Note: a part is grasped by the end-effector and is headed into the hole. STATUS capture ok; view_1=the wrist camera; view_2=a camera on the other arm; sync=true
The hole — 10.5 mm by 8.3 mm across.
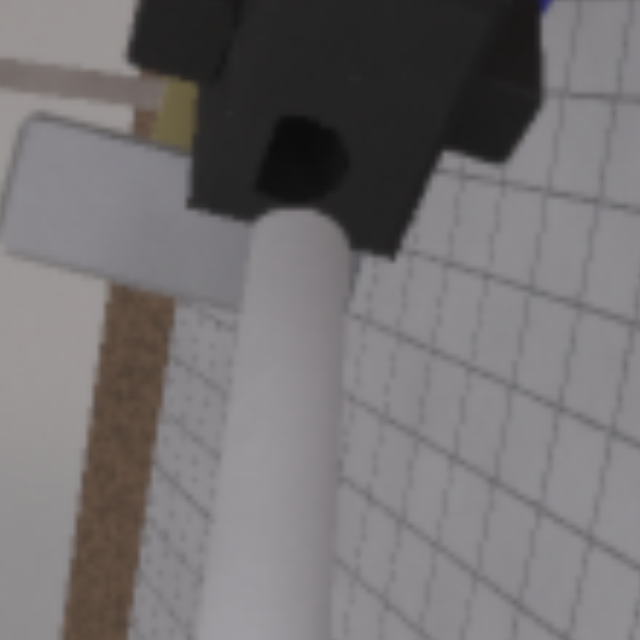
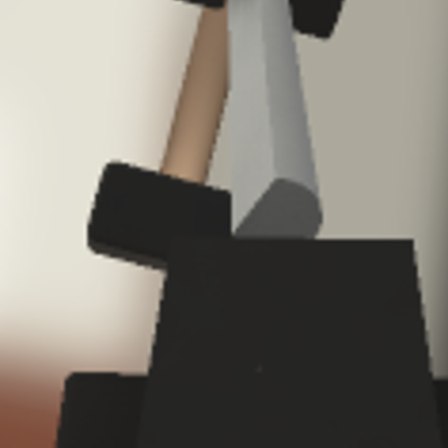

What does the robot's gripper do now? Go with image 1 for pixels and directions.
Swing the part's back end 3° right and 3° to the far side, pivoting on its tip. Roll it 34° clockwise, as seen from its back end. Move the part 0.30 cm to the near side. Then guide it straight in.
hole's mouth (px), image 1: (295, 162)
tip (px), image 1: (295, 253)
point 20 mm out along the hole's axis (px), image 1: (296, 285)
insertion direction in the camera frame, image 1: [0.03, -0.73, 0.69]
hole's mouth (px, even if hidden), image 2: (264, 305)
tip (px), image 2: (275, 218)
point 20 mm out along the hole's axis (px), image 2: (269, 195)
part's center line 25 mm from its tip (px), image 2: (266, 112)
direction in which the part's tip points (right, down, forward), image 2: [0.05, 0.52, -0.85]
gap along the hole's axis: 1.12 cm
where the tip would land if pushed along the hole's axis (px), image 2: (273, 283)
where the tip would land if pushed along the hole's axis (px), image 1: (295, 187)
